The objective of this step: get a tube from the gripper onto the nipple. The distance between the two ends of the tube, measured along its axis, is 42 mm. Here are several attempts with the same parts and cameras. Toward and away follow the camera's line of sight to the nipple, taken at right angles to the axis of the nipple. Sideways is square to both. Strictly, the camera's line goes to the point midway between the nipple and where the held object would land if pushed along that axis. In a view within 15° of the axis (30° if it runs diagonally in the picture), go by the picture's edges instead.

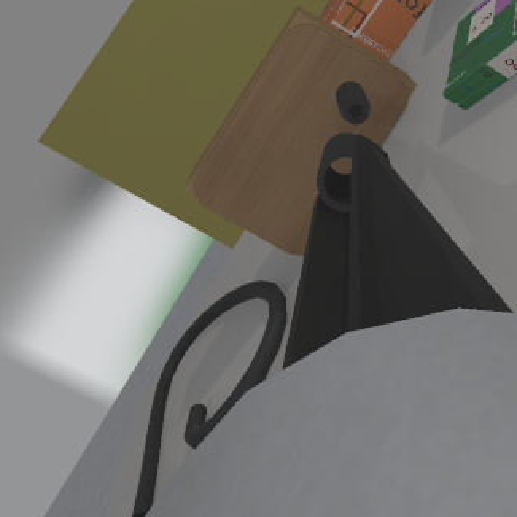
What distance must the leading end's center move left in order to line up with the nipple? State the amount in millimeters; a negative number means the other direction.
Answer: -8.0
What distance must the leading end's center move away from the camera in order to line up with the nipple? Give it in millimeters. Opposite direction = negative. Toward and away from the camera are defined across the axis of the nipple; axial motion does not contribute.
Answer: -11.0
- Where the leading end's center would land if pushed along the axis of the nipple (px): (343, 148)

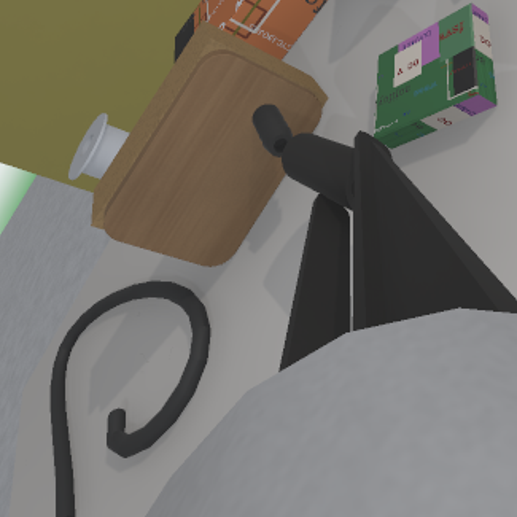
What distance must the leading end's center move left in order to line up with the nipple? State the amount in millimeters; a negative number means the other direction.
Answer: 4.7
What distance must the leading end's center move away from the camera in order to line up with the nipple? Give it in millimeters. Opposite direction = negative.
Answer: 2.6
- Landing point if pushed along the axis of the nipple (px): (290, 133)

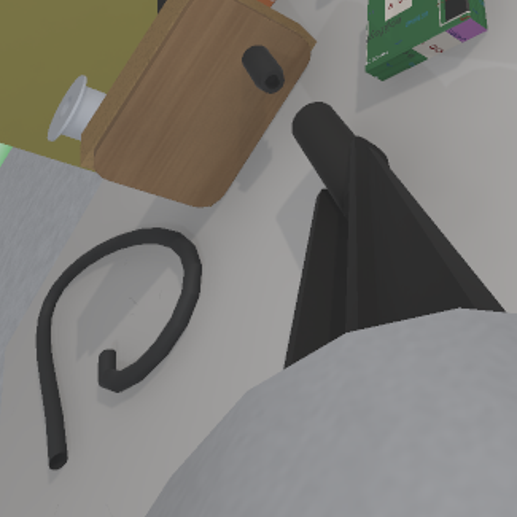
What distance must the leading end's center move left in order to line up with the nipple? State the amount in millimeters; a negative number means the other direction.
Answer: 3.3
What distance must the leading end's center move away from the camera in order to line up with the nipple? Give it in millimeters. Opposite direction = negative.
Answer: -8.0
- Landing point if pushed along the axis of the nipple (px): (290, 92)

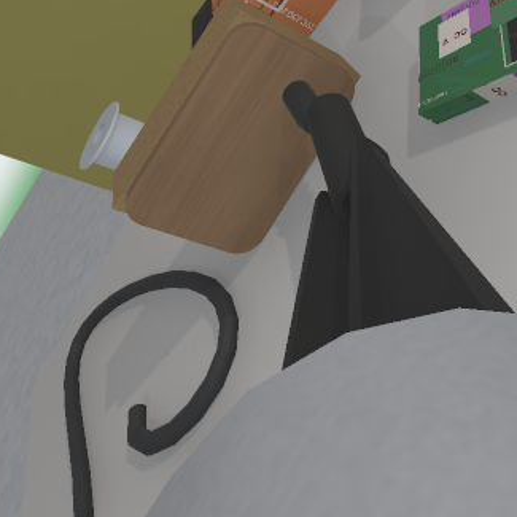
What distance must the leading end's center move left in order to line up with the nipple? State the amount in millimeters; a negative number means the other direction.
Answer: 5.2
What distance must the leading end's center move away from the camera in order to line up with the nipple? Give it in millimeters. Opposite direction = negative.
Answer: 1.1
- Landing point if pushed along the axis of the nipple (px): (327, 110)

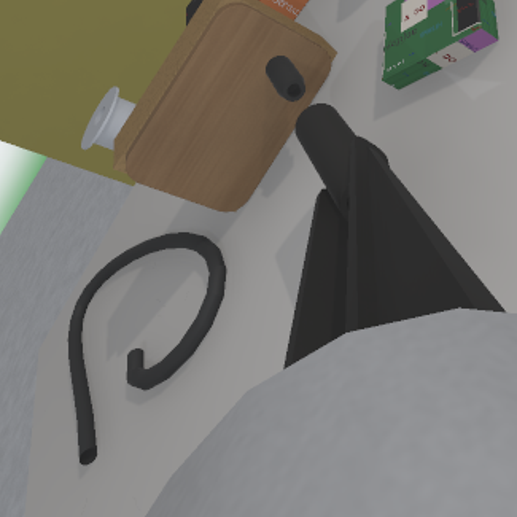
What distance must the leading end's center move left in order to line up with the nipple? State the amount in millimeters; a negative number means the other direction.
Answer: 0.0
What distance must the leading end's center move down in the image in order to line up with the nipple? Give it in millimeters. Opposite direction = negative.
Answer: 0.0
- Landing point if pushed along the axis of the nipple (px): (294, 90)

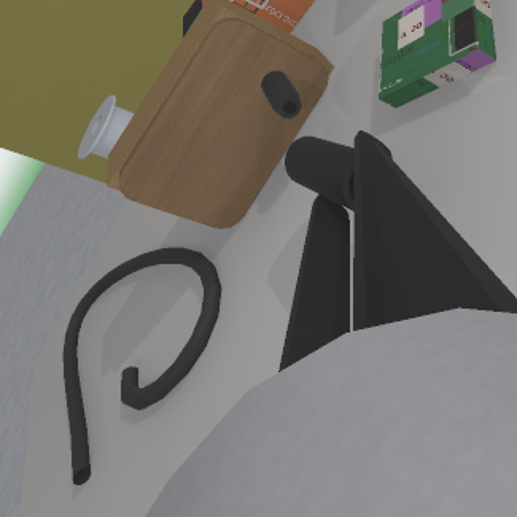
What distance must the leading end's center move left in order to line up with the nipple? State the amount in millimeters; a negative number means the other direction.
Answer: -4.2
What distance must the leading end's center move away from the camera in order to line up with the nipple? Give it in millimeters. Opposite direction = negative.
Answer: -5.0
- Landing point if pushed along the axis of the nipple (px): (285, 123)

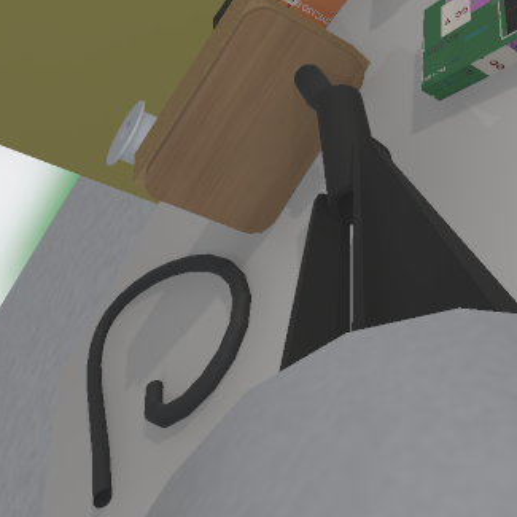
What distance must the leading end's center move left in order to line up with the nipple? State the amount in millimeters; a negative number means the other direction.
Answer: 2.3
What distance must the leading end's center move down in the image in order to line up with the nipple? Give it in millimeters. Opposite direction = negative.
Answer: 3.2
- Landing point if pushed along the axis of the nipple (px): (330, 91)

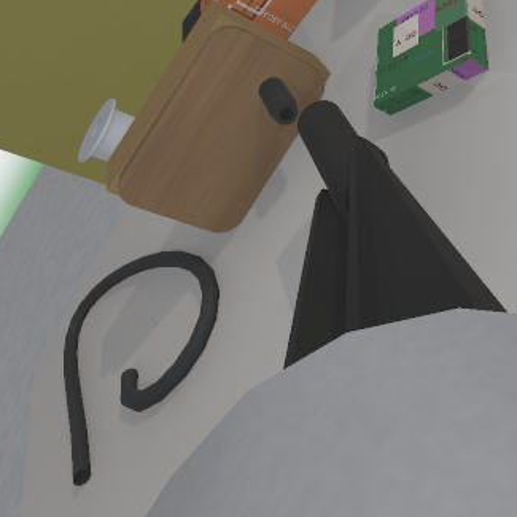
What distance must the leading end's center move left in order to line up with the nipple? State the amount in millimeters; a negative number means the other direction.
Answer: 8.3
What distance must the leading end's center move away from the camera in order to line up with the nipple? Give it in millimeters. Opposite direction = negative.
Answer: 6.8
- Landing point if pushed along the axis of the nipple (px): (296, 88)
